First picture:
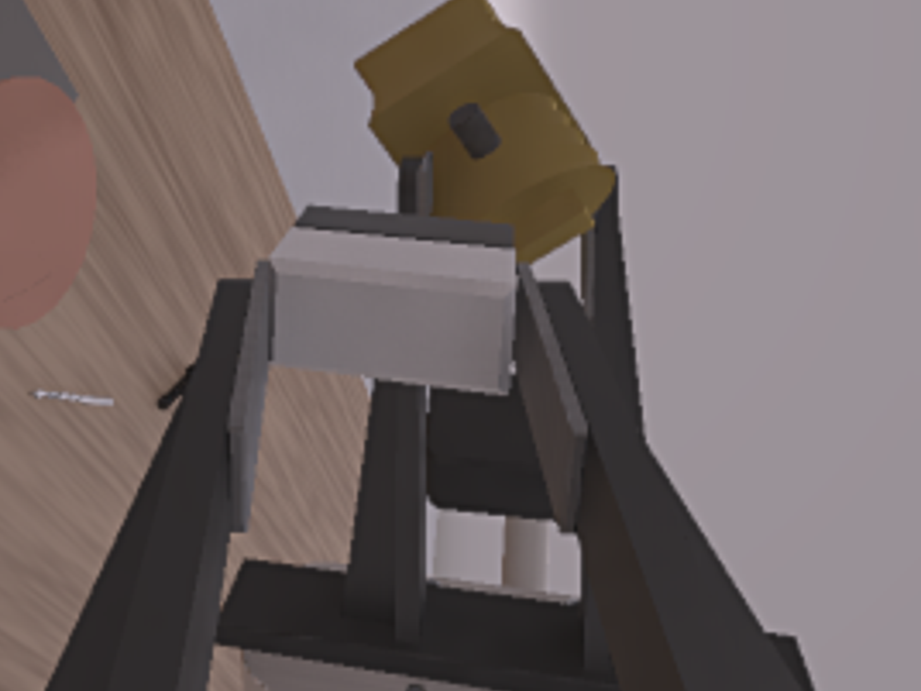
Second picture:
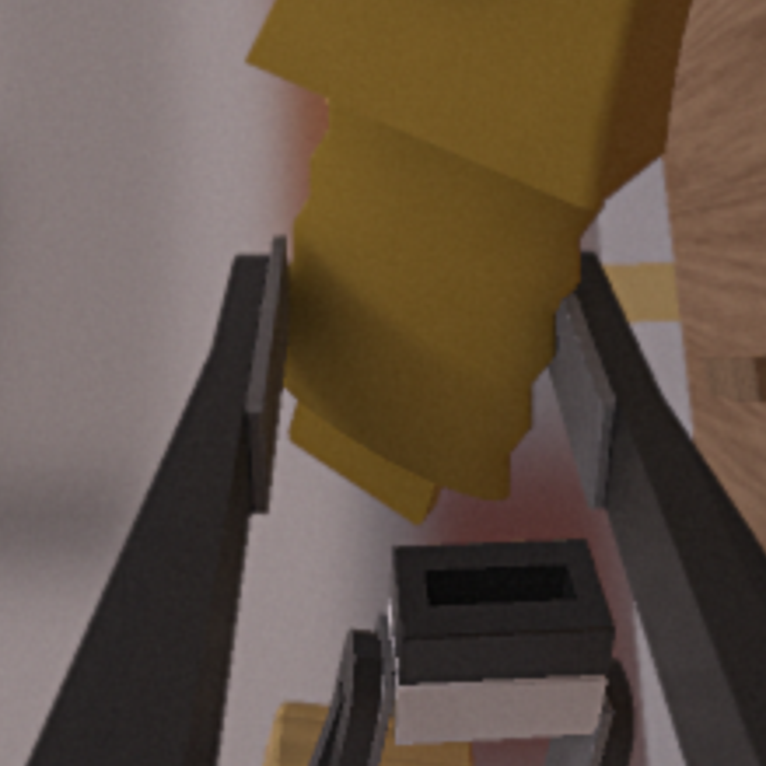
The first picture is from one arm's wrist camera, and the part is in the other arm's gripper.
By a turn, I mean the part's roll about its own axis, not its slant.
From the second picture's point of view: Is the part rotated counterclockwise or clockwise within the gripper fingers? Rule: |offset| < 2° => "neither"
clockwise
